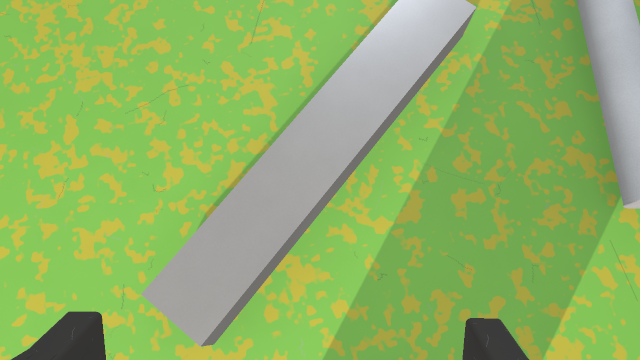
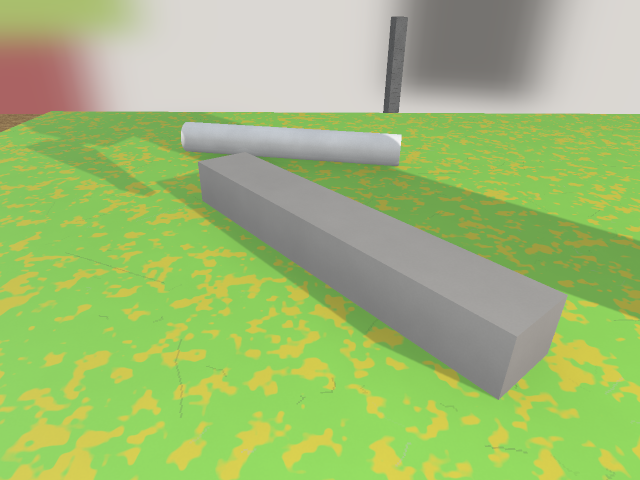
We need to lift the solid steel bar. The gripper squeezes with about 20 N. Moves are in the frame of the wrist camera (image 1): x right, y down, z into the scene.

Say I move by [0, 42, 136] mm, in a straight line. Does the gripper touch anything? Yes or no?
Yes
